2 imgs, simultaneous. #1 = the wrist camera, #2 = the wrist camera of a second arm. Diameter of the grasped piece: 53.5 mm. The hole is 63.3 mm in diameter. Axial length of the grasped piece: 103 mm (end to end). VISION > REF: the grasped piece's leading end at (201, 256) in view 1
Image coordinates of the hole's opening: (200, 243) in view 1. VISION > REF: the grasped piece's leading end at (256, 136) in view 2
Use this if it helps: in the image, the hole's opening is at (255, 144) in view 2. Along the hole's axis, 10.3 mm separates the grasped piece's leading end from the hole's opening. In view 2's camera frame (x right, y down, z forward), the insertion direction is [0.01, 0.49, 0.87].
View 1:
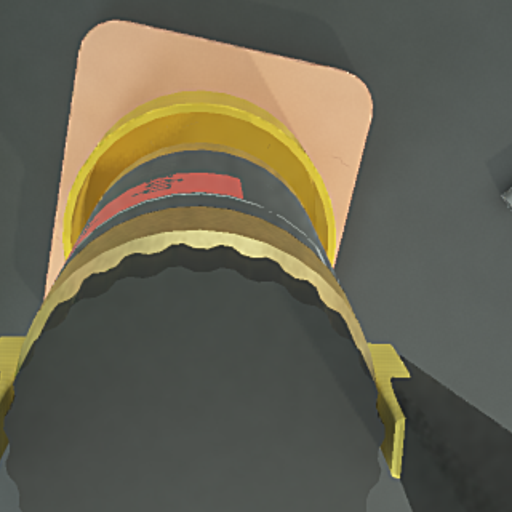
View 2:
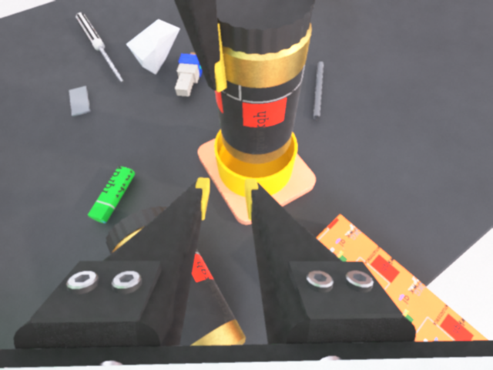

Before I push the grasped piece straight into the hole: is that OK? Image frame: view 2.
Yes. It's lined up and straight, so slide it straight in.
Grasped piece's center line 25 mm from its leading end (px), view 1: (200, 286)
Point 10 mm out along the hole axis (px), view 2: (255, 136)
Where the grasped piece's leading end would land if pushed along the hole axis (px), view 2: (256, 144)
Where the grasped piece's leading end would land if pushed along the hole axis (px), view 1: (201, 245)
